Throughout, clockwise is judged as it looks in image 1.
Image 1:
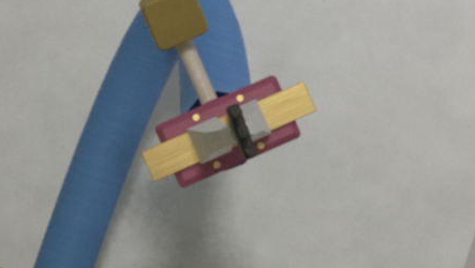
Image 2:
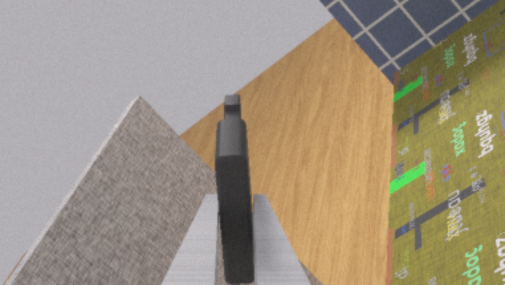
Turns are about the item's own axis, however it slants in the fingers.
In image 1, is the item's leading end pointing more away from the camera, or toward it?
toward
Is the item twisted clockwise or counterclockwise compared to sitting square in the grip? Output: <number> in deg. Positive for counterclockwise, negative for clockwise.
-4.1
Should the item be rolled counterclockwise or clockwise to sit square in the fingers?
counterclockwise
